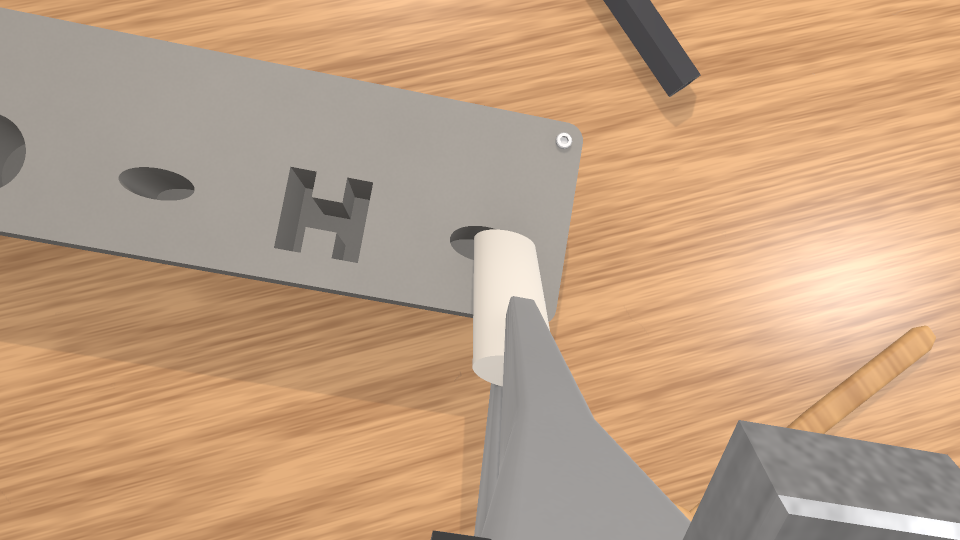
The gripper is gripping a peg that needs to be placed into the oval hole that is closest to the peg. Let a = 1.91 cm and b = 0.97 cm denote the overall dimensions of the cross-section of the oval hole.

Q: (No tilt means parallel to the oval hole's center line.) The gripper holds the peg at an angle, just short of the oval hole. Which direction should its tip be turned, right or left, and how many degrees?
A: Left, 5 degrees
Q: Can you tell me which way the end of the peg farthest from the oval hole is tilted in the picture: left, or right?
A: Left
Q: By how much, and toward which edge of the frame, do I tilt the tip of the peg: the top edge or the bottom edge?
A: 32° toward the bottom edge
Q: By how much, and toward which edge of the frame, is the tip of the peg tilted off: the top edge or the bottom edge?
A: 32° toward the top edge
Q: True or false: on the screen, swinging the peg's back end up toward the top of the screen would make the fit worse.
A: False
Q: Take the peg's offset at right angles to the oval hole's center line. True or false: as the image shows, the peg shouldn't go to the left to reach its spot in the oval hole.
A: False
